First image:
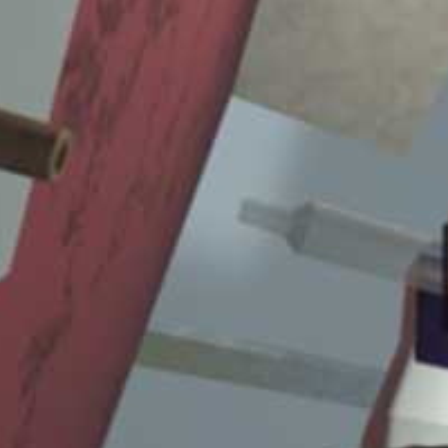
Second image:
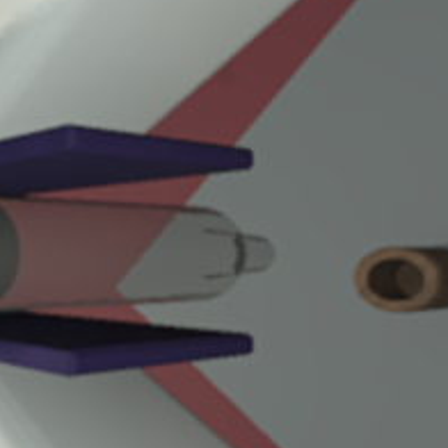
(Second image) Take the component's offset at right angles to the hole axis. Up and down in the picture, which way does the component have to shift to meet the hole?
Down

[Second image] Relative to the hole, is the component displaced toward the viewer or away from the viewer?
Away from the viewer

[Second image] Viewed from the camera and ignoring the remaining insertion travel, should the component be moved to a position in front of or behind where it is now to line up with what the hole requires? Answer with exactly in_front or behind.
in_front

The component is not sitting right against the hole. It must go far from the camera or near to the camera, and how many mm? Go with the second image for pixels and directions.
Near to the camera, by 2.7 mm.
